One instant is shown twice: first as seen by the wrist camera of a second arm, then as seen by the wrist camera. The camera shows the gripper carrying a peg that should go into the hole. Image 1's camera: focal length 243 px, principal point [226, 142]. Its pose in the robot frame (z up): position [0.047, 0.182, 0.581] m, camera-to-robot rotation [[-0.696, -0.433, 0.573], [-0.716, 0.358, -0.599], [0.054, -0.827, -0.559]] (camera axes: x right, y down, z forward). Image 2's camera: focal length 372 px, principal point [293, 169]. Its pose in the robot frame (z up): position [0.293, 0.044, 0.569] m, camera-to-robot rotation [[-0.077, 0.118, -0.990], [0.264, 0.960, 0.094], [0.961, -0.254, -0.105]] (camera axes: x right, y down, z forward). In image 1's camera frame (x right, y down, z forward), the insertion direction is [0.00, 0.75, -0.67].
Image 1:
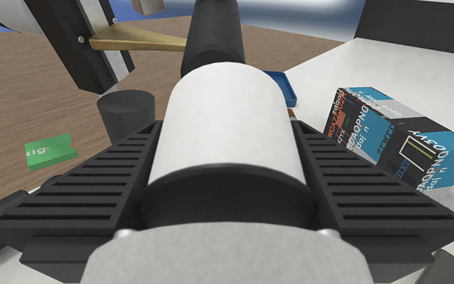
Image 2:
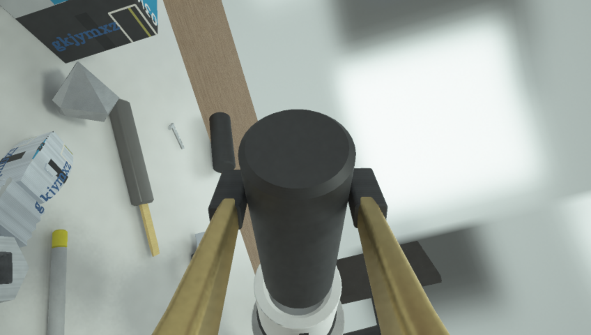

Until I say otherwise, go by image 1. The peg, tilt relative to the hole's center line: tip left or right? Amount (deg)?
right, 1°

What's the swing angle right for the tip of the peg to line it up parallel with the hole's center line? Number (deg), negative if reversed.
-1

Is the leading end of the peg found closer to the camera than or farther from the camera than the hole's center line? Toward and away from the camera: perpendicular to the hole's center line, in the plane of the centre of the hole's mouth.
farther

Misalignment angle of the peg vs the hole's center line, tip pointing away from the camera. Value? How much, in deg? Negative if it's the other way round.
-1
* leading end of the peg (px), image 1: [213, 77]
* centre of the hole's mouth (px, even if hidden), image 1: [226, 113]
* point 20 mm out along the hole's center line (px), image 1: [226, 84]
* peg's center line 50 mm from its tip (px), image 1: [215, 33]
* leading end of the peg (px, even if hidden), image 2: [298, 274]
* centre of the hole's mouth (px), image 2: [297, 282]
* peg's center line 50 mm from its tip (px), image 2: [297, 219]
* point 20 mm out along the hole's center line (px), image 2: [298, 266]
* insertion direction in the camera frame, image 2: [-0.01, 0.62, 0.79]
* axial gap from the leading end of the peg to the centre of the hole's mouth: 26 mm
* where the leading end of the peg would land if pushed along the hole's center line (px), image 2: [297, 294]
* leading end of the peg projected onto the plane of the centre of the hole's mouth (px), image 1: [211, 114]
